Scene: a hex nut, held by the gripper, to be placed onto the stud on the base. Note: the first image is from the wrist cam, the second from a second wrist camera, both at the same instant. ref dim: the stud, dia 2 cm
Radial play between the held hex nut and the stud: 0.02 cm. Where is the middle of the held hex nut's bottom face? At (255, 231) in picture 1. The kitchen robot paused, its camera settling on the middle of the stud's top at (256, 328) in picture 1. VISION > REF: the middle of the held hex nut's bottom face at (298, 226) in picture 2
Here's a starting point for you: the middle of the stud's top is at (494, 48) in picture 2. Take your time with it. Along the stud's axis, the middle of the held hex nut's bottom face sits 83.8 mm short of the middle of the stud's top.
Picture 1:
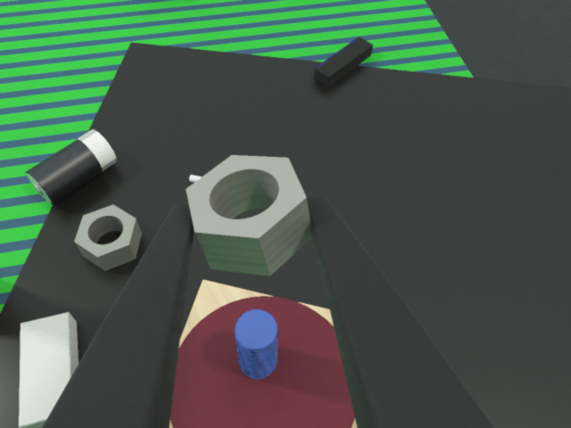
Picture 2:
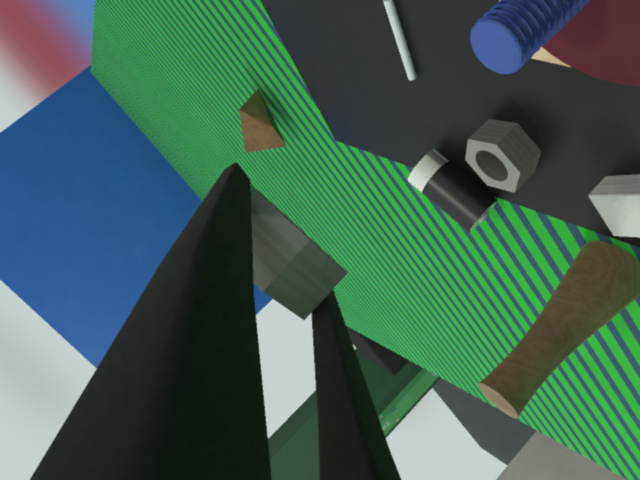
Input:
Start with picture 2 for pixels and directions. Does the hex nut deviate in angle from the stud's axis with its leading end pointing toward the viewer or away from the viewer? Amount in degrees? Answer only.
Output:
13° toward
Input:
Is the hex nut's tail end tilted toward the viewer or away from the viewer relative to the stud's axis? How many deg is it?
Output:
13° away
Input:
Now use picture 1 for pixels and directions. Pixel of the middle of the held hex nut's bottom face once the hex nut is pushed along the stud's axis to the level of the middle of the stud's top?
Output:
(260, 332)
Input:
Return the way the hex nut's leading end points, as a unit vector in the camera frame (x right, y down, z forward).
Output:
[0.16, 0.68, 0.72]
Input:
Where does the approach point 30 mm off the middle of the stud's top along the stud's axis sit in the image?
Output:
(254, 300)
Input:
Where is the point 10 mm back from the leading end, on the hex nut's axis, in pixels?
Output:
(249, 209)
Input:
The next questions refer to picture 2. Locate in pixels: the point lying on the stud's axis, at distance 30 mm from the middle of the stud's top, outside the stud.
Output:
(429, 108)
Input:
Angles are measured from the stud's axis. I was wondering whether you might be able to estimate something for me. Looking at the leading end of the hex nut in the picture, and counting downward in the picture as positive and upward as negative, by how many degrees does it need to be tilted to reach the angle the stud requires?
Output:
+5°
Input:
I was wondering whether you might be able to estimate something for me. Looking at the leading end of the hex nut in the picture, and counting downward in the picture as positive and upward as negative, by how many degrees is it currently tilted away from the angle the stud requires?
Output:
-5°
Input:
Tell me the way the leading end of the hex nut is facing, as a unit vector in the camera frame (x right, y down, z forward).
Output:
[0.67, -0.74, 0.00]
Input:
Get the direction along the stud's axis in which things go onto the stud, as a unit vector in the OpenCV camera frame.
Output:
[0.71, -0.67, 0.23]
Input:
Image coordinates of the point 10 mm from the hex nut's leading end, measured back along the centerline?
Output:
(273, 254)
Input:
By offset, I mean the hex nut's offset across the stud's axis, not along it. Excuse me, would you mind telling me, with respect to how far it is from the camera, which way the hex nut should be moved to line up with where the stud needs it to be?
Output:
Farther from the camera
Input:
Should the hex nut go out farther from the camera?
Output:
Yes
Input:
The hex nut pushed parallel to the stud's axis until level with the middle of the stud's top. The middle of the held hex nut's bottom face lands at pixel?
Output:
(496, 43)
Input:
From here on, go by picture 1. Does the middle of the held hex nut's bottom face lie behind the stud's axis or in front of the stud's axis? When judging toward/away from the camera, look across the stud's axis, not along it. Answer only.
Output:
In front
